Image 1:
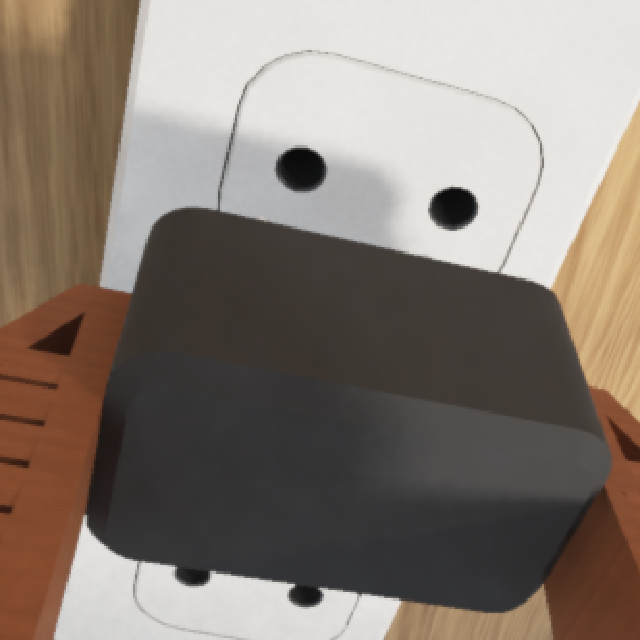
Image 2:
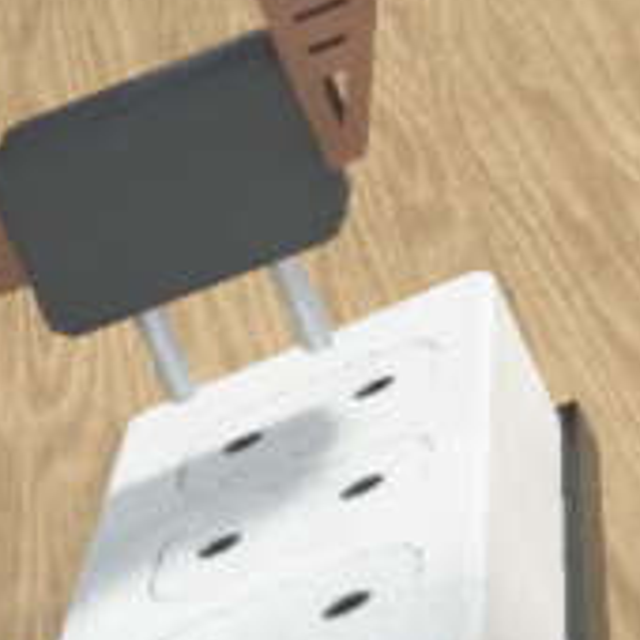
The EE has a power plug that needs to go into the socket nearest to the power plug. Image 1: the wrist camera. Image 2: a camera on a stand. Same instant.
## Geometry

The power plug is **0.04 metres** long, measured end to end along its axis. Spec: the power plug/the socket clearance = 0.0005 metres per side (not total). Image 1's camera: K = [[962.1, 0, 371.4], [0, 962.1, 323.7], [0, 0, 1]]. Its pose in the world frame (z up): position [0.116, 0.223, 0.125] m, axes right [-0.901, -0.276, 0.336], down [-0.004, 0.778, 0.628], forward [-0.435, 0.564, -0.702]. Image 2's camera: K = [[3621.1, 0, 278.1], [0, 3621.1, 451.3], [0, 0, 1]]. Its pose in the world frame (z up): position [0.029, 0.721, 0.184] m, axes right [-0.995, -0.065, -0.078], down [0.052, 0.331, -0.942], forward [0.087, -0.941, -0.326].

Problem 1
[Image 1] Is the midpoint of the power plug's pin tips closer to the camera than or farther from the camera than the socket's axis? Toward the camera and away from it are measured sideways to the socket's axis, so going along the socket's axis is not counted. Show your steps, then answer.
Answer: Image 1: leading end at (340, 249), socket at (378, 189)
Image 2: leading end at (252, 373), socket at (308, 415)
Let g be the gap along the axis, d the offset away from image 1's camera, and s the offset to the right in image 1
s ≈ -4.3 mm
In image 1 it looks 6.7 mm out along the axis: 0.47 g + 0.88 d + 0.03 s = 6.7
In image 2 it looks 7.9 mm out along the axis: 0.96 g - 0.27 d + 0.02 s = 7.9
Solving: g = 9.1 mm, d = 2.9 mm
Answer: farther
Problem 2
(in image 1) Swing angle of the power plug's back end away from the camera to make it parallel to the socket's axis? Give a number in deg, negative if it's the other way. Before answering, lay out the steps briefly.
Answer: Leading end at (340, 249)
30 mm back along its center line: (344, 430)
If it were straight, that would be at (330, 426)
The difference has a component of 3.8 px farther from the camera
At about 8.39 px/mm, that's 3.8 / 8.39 = 0.5 mm
Its back end leans asin(0.5 / 30) = 1° that way, so its leading end points closer to the camera
Answer: -1
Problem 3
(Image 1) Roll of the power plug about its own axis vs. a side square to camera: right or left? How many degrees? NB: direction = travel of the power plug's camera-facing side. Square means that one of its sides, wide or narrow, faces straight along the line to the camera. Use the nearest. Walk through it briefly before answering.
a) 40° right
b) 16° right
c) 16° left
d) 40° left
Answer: Across its leading end, its midline runs from (239, 227) to (436, 270)
Square to the camera, that would run from (238, 251) to (441, 246)
So it's rolled about 16° right
Answer: b
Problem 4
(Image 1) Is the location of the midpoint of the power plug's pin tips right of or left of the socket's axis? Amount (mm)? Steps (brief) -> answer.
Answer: Leading end at (340, 249), socket at (378, 189)
Gap along the axis ≈ 9.1 mm
Pushed straight in, it lands at (342, 210)
Its miss has a component of 35.6 px left
Scale that way ≈ 8.27 px/mm
Offset = 35.6 / 8.27 = 4.3 mm
Answer: left, 4.3 mm
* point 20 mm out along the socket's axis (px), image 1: (379, 281)
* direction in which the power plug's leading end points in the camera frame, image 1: [-0.04, -0.60, 0.80]
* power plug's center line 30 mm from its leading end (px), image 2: (161, 164)
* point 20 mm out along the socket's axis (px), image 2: (243, 280)
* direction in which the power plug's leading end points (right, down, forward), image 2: [0.38, 0.88, 0.29]
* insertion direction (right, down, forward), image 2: [0.42, 0.86, 0.28]
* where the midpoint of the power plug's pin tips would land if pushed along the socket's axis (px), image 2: (282, 435)
